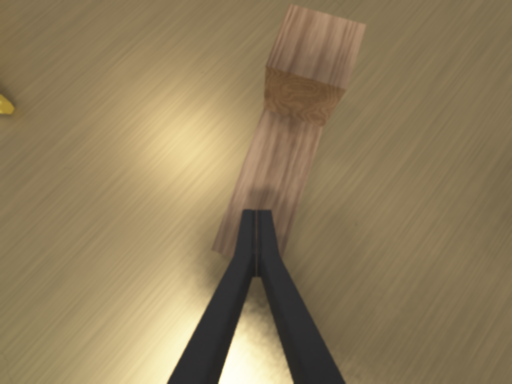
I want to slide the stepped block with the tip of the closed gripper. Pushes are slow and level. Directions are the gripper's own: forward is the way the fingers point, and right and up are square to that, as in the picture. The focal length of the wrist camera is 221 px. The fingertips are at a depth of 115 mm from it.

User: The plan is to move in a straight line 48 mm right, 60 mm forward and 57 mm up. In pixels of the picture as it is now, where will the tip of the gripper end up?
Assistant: (339, 80)

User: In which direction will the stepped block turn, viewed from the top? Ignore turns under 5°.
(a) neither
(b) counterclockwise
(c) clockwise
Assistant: b

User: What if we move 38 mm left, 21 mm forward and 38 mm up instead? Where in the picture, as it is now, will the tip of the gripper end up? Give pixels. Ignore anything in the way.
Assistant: (180, 136)

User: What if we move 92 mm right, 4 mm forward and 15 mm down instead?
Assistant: (419, 237)

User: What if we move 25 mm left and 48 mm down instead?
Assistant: (217, 276)

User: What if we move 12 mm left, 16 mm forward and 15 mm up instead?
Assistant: (233, 180)
